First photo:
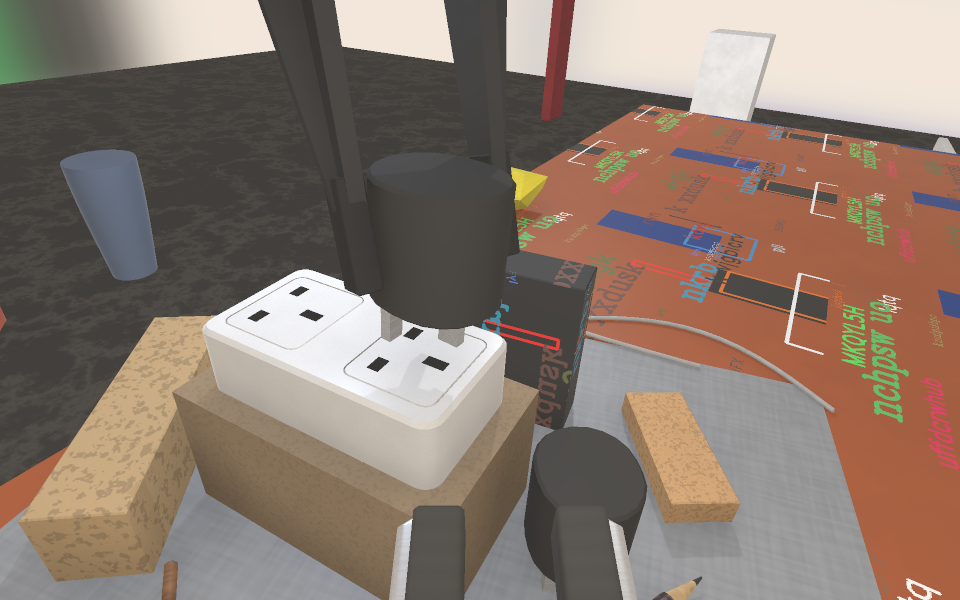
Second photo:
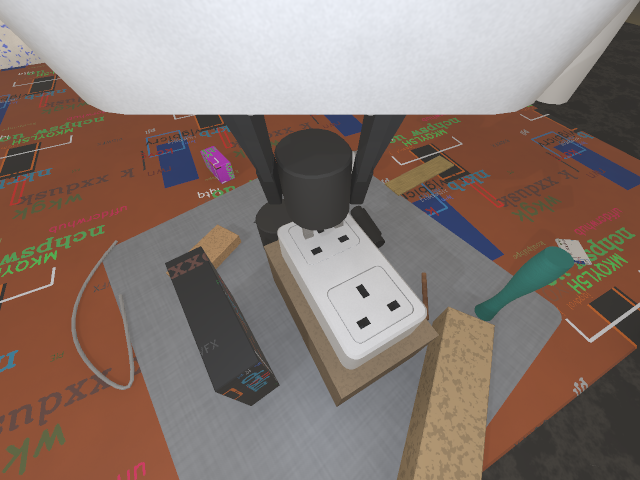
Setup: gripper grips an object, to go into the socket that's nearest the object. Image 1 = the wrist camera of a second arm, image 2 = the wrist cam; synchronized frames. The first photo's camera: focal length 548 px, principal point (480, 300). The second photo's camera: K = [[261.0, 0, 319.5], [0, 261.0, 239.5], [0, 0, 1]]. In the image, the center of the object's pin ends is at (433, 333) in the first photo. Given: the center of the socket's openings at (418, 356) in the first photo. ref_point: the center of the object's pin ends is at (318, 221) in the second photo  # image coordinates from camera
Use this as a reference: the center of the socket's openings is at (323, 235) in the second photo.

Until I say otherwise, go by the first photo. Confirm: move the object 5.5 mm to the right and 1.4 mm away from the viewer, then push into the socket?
No. That move goes the wrong way. Swing the object's upper end 2.6° to the left, pivoting on its tip. Roll it 5.3° anticlockwise, as seen from its upper end. Move the object 5.5 mm to the left and 1.4 mm away from the viewer. Then slide it straight in.
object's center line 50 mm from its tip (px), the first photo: (440, 197)
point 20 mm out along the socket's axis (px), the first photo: (417, 310)
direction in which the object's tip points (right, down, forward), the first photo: [-0.09, 0.85, 0.52]
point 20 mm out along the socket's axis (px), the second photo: (324, 217)
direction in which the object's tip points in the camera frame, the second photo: [0.04, 0.61, 0.79]
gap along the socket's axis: 11.1 mm
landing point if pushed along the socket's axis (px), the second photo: (318, 231)
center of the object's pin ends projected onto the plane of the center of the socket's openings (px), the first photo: (433, 358)
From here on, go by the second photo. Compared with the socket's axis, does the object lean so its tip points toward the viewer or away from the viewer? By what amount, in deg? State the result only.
toward, 0.9°
